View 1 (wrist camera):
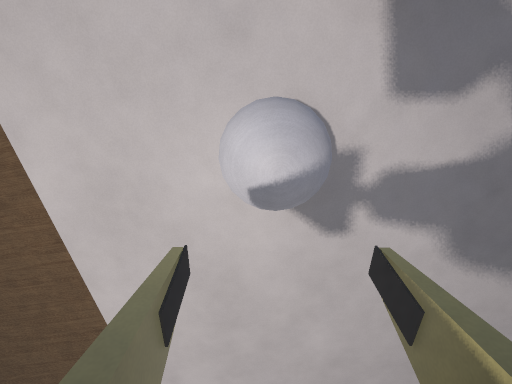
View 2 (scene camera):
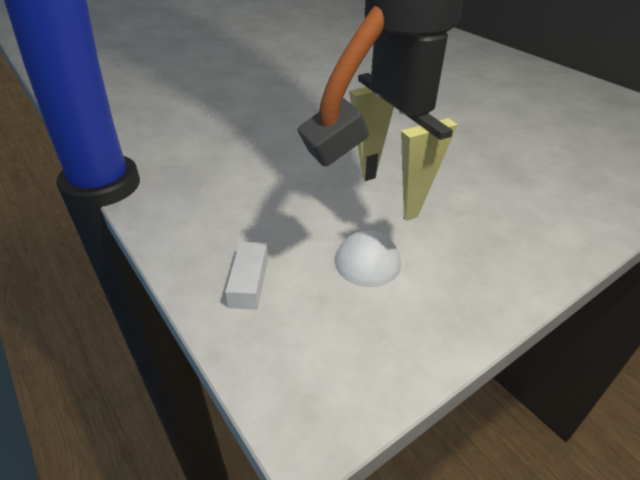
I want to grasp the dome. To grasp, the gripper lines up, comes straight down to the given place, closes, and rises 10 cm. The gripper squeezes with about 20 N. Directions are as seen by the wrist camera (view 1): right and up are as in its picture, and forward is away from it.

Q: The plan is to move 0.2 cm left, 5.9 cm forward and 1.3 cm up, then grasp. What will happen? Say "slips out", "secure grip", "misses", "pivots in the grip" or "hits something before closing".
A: slips out

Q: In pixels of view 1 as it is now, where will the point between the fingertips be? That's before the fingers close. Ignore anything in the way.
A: (268, 209)

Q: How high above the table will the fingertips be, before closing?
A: 2.0 cm

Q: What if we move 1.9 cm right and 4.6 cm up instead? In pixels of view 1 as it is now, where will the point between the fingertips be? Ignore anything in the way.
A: (335, 124)
